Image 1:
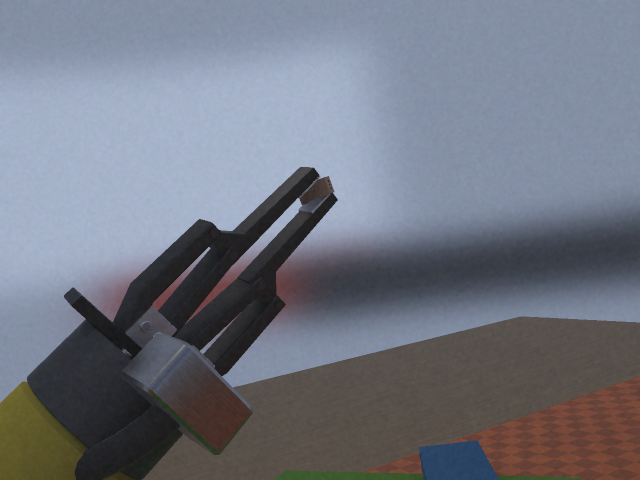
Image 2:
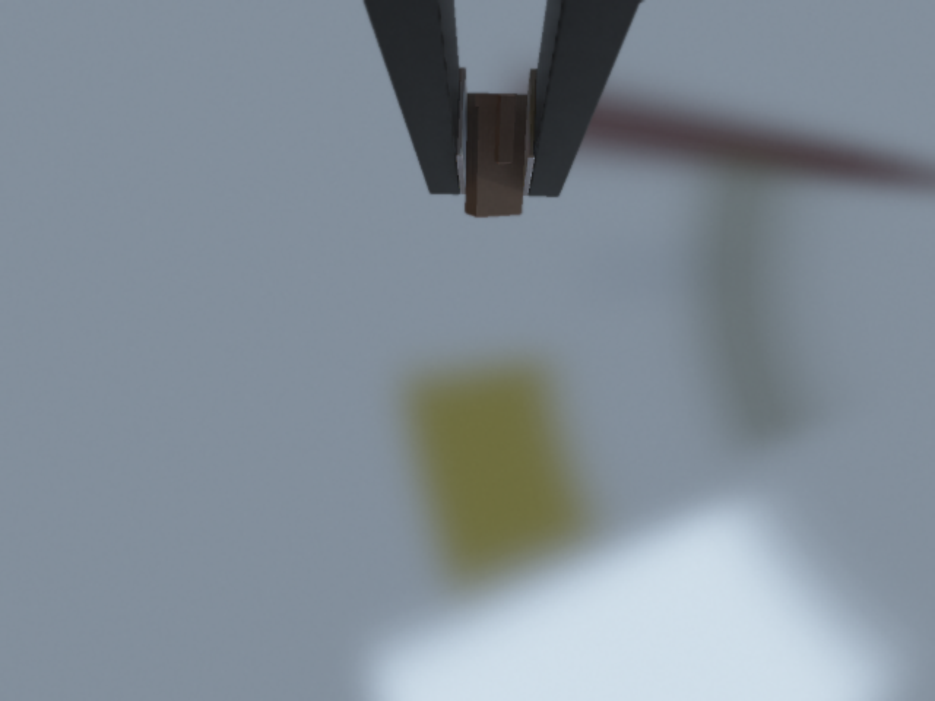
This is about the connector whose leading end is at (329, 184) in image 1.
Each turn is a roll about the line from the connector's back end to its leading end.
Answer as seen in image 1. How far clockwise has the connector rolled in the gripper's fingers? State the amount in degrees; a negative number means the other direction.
29
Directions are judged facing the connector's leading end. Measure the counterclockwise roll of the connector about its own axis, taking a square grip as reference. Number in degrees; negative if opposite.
-29
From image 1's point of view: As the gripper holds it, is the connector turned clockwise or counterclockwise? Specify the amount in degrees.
Clockwise, 29 degrees
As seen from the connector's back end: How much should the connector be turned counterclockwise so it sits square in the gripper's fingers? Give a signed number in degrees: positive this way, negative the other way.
-29
